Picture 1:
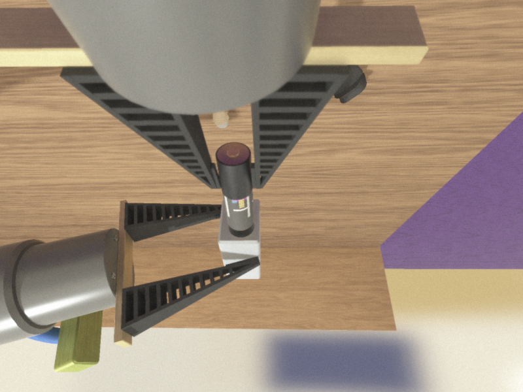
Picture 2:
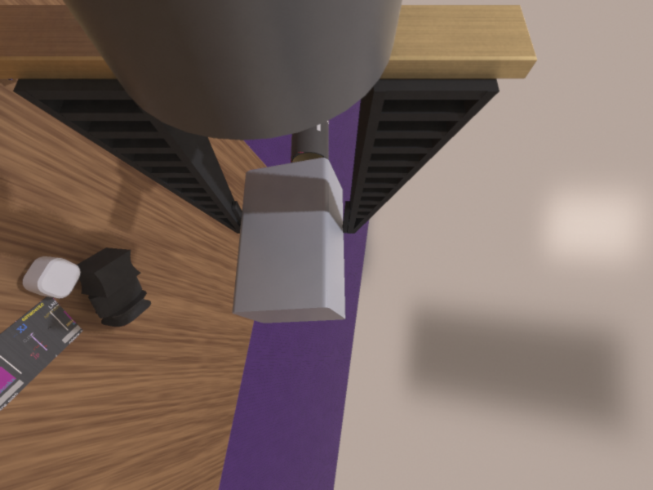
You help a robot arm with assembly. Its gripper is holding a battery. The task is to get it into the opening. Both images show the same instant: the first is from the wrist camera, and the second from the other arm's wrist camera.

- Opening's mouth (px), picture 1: x=241, y=226
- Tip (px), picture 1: x=240, y=219
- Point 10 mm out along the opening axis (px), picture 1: x=240, y=219
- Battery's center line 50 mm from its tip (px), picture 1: x=235, y=176
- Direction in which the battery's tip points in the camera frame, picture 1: [0.00, 0.62, 0.78]
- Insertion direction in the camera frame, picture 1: [0.00, 0.62, 0.78]
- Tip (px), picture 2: x=309, y=163
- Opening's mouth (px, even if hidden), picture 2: x=309, y=178
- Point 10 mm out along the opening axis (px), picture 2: x=309, y=163
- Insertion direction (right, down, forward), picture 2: [0.00, 0.93, -0.36]
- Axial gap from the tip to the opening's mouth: 9.7 mm
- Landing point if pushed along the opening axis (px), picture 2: x=309, y=178
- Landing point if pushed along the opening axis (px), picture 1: x=241, y=226
